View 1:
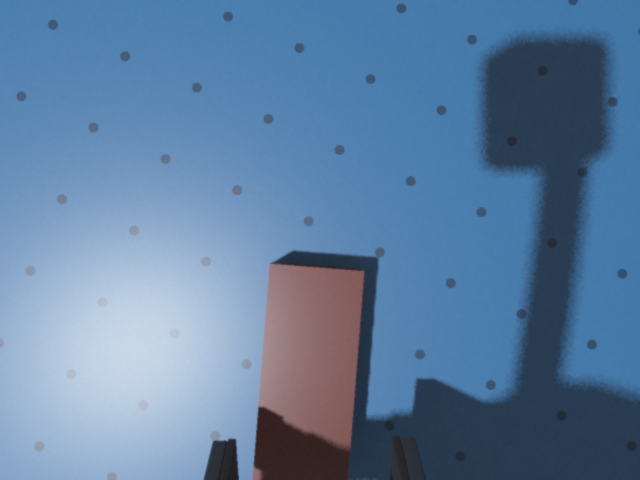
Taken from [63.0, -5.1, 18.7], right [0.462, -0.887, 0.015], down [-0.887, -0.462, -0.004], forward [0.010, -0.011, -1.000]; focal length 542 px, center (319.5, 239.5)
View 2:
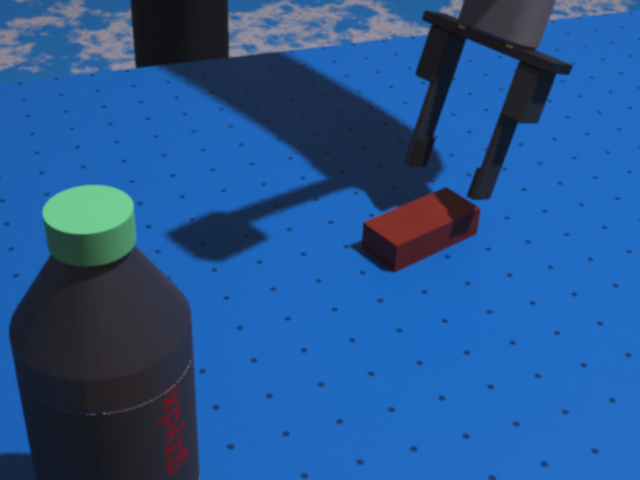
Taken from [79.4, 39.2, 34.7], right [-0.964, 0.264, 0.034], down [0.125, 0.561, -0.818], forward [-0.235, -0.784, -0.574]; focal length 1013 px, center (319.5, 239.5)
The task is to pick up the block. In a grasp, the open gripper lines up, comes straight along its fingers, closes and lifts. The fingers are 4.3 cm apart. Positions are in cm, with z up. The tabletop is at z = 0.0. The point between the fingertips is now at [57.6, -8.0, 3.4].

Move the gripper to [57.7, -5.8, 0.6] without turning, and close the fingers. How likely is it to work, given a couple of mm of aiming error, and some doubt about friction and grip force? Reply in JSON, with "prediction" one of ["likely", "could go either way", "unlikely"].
{"prediction": "unlikely"}

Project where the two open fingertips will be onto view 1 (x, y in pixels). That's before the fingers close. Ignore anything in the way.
[191, 394] and [320, 392]

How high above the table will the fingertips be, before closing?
0.6 cm
